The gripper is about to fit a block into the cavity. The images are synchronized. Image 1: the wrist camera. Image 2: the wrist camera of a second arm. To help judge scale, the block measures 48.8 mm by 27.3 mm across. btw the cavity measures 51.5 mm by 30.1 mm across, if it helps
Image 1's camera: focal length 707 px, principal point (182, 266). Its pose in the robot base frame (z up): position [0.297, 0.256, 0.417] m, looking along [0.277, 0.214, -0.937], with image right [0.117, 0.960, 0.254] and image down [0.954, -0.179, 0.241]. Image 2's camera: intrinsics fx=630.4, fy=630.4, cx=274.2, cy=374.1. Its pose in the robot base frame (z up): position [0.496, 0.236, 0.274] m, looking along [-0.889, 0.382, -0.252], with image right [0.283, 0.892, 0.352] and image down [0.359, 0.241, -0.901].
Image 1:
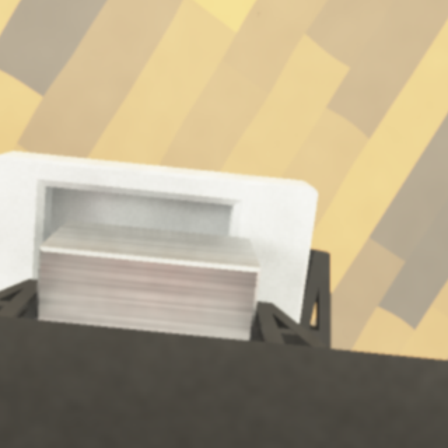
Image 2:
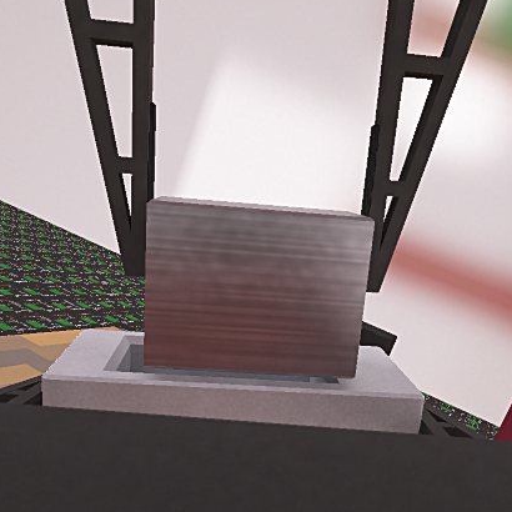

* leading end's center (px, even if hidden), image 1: (154, 277)
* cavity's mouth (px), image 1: (134, 251)
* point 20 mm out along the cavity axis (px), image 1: (127, 267)
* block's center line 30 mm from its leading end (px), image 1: (146, 309)
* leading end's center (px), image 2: (248, 358)
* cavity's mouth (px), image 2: (223, 357)
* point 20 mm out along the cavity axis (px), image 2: (227, 280)
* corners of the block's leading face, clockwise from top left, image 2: (157, 339), (332, 349), (351, 379), (146, 367)
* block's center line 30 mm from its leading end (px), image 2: (257, 236)
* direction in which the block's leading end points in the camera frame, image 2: [-0.08, 0.95, 0.30]
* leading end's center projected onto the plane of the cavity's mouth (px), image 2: (247, 365)
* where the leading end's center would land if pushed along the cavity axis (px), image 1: (154, 275)
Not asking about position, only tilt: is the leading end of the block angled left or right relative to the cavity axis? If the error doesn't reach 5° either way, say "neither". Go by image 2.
neither
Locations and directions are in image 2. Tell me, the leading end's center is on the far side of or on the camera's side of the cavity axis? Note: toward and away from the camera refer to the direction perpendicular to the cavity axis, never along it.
camera's side
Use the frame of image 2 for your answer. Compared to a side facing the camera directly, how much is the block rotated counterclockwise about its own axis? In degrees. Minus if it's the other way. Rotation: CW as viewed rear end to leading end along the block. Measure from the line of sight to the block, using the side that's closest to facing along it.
4
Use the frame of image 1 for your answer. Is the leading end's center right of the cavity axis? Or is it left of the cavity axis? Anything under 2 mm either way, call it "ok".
right
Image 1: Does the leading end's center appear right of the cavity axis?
yes
